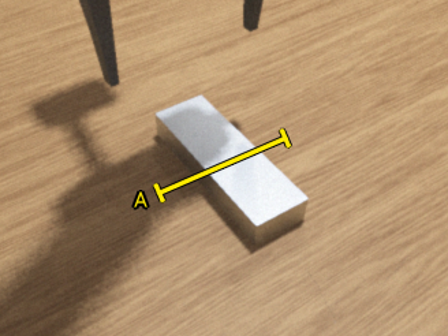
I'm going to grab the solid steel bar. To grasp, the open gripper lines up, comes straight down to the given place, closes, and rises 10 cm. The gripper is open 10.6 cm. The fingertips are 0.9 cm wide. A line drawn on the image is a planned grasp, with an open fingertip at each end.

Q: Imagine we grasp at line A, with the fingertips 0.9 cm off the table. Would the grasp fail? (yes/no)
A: no
